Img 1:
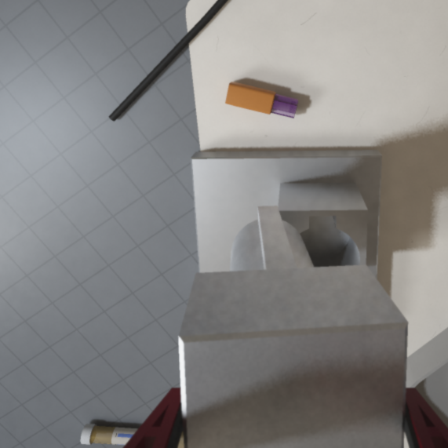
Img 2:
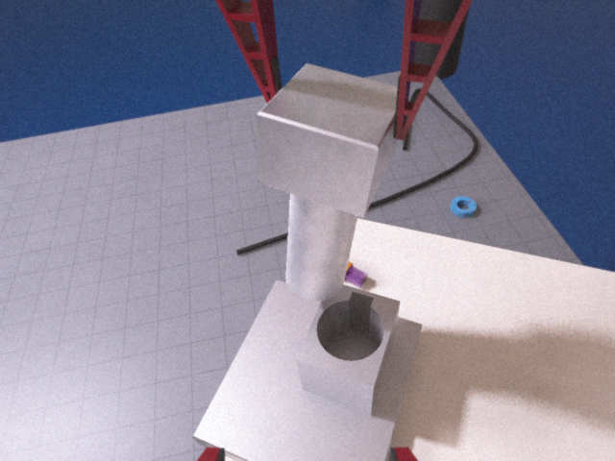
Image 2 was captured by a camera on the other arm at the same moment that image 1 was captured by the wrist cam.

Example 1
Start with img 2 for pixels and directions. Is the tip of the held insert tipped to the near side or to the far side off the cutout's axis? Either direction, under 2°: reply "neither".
Near side
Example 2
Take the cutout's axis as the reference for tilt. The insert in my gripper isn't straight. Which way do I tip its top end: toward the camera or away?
Toward the camera.
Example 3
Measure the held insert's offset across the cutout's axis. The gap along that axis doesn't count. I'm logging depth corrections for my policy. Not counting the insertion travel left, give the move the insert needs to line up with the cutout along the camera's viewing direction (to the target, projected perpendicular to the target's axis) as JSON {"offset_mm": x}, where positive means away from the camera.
{"offset_mm": -26}
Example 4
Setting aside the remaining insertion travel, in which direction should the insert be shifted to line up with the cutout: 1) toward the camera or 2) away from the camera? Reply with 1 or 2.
1
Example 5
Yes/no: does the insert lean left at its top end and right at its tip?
no
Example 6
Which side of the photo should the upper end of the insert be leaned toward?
The left.
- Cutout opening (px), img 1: x=322, y=261
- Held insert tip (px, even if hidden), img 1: x=268, y=252
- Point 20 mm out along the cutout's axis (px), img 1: x=324, y=279
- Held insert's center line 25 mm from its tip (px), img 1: x=271, y=271
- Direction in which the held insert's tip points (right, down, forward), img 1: [-0.11, -0.15, 0.98]
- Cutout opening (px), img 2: x=350, y=329
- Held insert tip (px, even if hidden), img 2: x=314, y=277
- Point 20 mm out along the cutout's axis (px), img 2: x=350, y=312
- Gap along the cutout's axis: 2.1 cm
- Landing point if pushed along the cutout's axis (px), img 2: x=316, y=295
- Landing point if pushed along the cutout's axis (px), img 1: x=270, y=235
